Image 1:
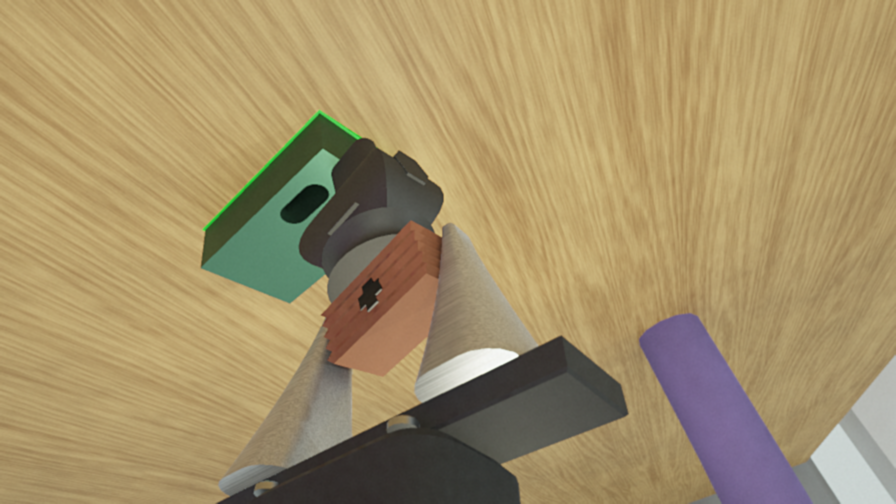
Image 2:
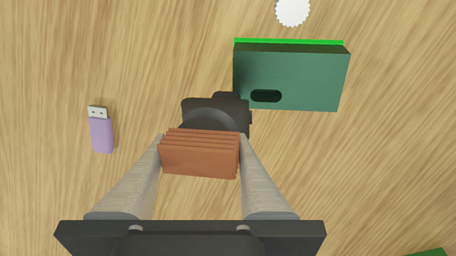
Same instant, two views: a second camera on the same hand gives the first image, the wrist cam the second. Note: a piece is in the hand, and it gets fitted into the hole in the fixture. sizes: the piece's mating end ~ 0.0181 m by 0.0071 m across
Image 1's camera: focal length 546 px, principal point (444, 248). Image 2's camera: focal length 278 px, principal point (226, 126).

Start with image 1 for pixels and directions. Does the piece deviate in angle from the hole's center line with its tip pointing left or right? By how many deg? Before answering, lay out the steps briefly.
Tip at (352, 159)
50 mm back along its center line: (386, 273)
If it were straight, that would be at (370, 285)
The difference has a component of 16.1 px right
At about 4.09 px/mm, that's 16.1 / 4.09 = 3.9 mm
Its tail end leans asin(3.9 / 50) = 4° that way, so its tip points left
=> left, 4°

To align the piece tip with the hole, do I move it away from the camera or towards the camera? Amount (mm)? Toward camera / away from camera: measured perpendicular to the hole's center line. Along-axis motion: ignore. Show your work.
Image 1: tip at (352, 159), hole at (304, 204)
Image 2: tip at (227, 96), hole at (265, 95)
Let g be the gap along the axis, d the offset away from image 1's camera, and s the offset to the right in image 1
s ≈ 16.2 mm
In image 1 it looks -13.5 mm out along the axis: 0.68 g + 0.73 d - 0.05 s = -13.5
In image 2 it looks -1.8 mm out along the axis: 0.44 g - 0.52 d - 0.73 s = -1.8
Solving: g = 1.1 mm, d = -18.4 mm
=> away, 18.4 mm

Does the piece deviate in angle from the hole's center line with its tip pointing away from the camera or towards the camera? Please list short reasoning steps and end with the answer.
Tip at (352, 159)
50 mm back along its center line: (386, 273)
If it were straight, that would be at (370, 285)
The difference has a component of 10.3 px towards the camera
At about 2.58 px/mm, that's 10.3 / 2.58 = 4.0 mm
Its tail end leans asin(4.0 / 50) = 5° that way, so its tip points away from the camera
=> away

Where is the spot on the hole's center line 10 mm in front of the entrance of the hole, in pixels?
(305, 226)

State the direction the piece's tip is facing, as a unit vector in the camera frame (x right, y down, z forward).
[-0.28, -0.67, 0.69]

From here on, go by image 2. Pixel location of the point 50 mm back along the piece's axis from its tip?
(206, 140)

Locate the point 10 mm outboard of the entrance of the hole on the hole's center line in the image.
(266, 103)

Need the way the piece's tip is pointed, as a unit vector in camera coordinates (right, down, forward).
[0.20, -0.52, 0.83]

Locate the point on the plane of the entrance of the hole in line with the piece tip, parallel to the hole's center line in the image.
(227, 95)

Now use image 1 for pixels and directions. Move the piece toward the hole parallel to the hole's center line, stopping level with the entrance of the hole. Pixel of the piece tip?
(352, 157)

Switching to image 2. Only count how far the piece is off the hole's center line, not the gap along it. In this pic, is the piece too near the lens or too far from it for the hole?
Too far

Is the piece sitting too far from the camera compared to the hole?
Yes
